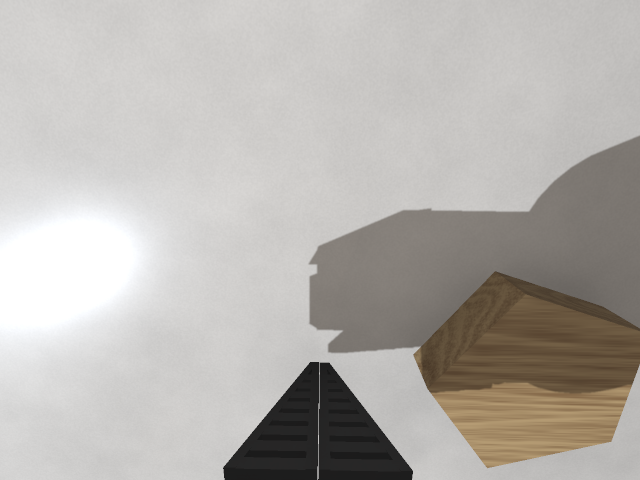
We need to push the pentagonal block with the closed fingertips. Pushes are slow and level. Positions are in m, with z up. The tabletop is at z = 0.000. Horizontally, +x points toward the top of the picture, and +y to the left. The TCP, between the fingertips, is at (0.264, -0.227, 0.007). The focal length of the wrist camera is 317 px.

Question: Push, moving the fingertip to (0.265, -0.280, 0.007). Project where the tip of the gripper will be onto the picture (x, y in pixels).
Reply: (458, 366)

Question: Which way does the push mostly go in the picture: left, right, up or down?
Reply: right

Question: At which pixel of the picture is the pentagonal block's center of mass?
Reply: (523, 371)

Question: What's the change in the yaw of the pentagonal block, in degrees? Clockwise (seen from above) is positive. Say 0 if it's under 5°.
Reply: 0

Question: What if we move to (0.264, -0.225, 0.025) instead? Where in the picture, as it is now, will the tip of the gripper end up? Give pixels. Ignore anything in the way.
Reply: (311, 404)
